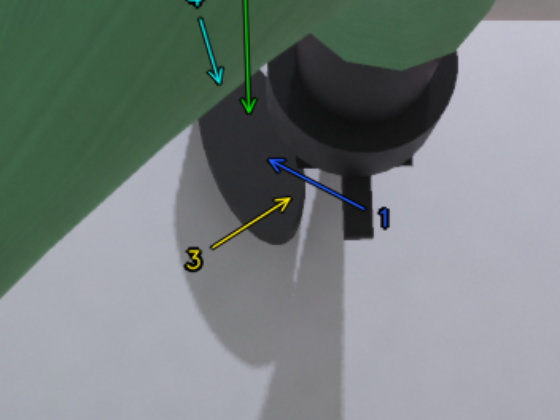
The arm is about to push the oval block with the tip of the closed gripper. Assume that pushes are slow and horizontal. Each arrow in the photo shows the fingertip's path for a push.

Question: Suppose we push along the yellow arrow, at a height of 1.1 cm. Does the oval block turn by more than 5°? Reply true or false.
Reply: true
